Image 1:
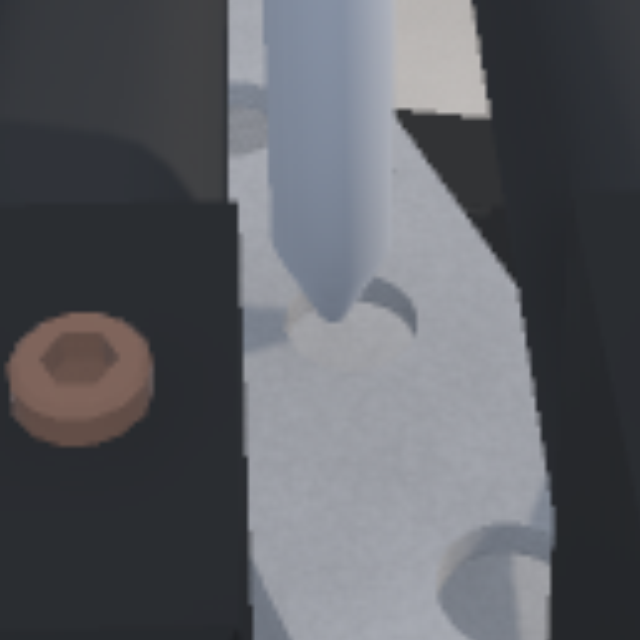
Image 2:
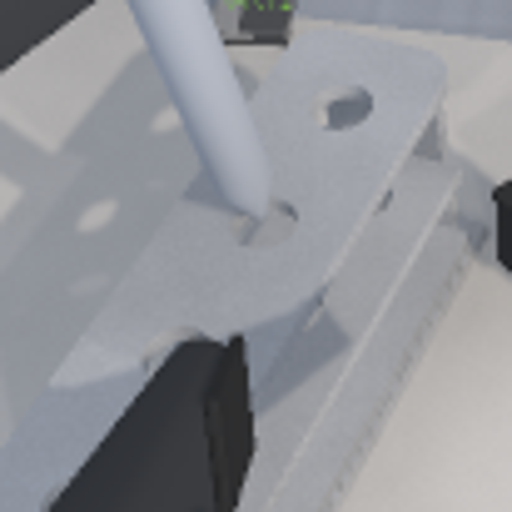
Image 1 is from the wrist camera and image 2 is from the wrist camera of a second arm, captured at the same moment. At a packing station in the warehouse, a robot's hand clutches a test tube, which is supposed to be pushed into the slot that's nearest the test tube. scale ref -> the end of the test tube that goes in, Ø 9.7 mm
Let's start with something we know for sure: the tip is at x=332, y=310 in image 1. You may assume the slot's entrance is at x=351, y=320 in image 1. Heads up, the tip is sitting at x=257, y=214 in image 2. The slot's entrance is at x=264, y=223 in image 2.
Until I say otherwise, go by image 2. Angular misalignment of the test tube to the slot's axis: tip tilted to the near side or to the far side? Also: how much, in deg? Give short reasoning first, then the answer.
Tip at x=257, y=214
30 mm back along its center line: x=198, y=75
If it were straight, that would be at x=210, y=68
The difference has a component of 3.7 px to the near side
At about 4.7 px/mm, that's 3.7 / 4.7 = 0.8 mm
Its tail end leans asin(0.8 / 30) = 2° that way, so its tip points to the far side
Answer: Far side, 2°
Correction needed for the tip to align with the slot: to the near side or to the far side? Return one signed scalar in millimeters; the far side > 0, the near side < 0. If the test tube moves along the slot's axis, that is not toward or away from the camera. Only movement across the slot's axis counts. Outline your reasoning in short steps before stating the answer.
Image 2: tip at x=257, y=214, slot at x=264, y=223
Image 1: tip at x=332, y=310, slot at x=351, y=320
Let g be the gap along the axis, d the offset away from image 2's camera, and s the offset to the right in image 2
s ≈ -0.6 mm
In image 2 it looks 1.7 mm out along the axis: 0.7 g + 0.71 d = 1.7
In image 1 it looks -1.5 mm across the axis (right is positive): -0.91 d + 0.41 s = -1.5
Solving: g = 1.0 mm, d = 1.4 mm
Answer: -1.4
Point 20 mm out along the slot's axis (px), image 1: x=350, y=127
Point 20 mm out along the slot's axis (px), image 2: x=234, y=131
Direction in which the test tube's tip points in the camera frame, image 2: [0.14, 0.52, 0.84]
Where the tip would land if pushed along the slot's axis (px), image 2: x=259, y=218
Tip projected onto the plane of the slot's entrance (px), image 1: x=333, y=320
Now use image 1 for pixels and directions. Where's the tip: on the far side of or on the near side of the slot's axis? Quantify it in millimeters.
Far side, 0.1 mm
